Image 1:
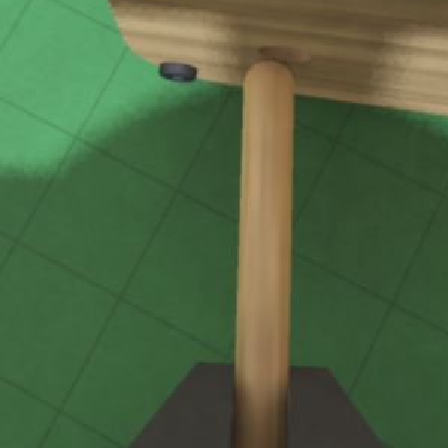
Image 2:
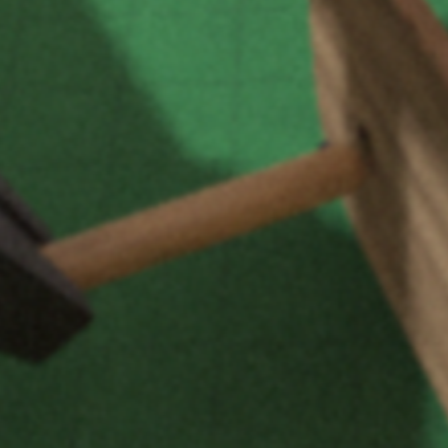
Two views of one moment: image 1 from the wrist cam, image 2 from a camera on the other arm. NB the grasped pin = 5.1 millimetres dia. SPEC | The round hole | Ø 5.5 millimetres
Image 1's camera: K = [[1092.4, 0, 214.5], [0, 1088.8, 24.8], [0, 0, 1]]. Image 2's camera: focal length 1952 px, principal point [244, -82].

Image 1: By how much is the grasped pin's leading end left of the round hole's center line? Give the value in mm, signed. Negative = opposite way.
+1

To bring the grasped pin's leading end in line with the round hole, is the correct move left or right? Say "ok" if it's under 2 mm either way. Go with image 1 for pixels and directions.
ok

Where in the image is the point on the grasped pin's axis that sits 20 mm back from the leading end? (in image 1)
[264, 254]

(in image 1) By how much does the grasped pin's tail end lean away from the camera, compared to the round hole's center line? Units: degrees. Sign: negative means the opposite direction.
0

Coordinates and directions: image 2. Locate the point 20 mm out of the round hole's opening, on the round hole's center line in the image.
[169, 201]

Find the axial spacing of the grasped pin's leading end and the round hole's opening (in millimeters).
0

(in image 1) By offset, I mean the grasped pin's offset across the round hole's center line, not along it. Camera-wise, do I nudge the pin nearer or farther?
nearer

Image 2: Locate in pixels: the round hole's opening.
[367, 148]

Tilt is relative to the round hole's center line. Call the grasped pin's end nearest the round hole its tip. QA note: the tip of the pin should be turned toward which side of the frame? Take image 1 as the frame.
Right

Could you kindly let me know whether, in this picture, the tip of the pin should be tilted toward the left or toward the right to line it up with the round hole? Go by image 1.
The tip should be tilted toward the right.

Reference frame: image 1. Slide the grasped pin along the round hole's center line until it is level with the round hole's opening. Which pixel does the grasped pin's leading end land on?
[269, 59]

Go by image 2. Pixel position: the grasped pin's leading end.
[361, 162]

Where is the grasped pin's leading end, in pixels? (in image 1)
[269, 61]

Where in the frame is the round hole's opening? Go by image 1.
[284, 53]

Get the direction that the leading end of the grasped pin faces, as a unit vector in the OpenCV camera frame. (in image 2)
[0.91, -0.29, 0.29]

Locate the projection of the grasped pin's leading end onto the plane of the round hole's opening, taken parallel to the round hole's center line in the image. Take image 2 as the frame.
[363, 162]

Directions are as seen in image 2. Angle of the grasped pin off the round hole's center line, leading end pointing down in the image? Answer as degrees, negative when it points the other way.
-4

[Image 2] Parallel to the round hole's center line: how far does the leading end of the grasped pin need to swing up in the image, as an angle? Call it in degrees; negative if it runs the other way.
-4
